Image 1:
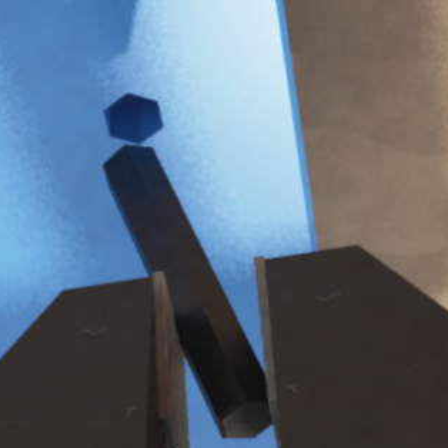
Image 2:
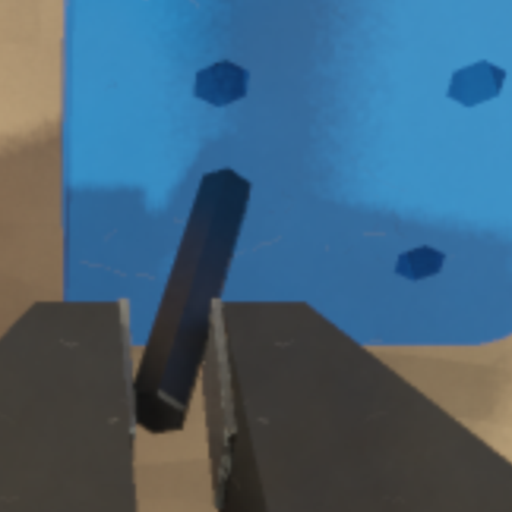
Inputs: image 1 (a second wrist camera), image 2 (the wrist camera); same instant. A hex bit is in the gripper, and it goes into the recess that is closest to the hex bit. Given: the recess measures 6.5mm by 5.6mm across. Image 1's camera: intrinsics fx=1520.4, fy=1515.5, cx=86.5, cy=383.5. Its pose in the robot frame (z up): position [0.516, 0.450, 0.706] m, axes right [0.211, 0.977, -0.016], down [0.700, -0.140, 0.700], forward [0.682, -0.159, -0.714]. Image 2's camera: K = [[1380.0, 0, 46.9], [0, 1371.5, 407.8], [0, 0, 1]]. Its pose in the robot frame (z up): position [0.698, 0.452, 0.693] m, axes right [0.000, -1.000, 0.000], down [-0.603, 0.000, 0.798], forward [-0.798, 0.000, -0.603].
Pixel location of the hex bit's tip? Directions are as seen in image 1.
(129,164)
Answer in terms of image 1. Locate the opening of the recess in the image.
(133,118)
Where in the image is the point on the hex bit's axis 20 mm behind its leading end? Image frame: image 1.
(197,308)
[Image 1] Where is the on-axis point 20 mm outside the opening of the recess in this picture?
(135,244)
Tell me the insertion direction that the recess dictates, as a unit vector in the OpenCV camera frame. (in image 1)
[0.02, -0.70, 0.71]
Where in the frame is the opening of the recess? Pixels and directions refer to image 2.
(221,84)
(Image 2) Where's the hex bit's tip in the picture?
(226,188)
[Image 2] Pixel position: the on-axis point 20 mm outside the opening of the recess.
(237,219)
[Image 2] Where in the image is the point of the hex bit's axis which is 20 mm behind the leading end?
(186,315)
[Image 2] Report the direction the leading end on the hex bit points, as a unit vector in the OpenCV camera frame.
[0.27, -0.70, 0.66]
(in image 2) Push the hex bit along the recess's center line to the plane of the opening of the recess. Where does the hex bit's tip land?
(217,108)
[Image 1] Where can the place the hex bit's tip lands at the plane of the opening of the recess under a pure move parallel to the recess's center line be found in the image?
(128,91)
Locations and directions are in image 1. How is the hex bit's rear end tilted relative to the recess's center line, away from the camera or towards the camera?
Away
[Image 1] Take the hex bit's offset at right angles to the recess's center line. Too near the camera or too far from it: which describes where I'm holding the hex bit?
Too near the camera.
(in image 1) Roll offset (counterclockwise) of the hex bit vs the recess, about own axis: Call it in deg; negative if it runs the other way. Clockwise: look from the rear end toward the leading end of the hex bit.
0
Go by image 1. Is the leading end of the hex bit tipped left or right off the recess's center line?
Left
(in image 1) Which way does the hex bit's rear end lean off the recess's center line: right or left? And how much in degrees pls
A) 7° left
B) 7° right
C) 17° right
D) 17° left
C
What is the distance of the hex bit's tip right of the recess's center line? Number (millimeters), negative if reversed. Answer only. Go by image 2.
-0.8
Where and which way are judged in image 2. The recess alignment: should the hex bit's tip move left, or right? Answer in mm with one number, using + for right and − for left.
0.8
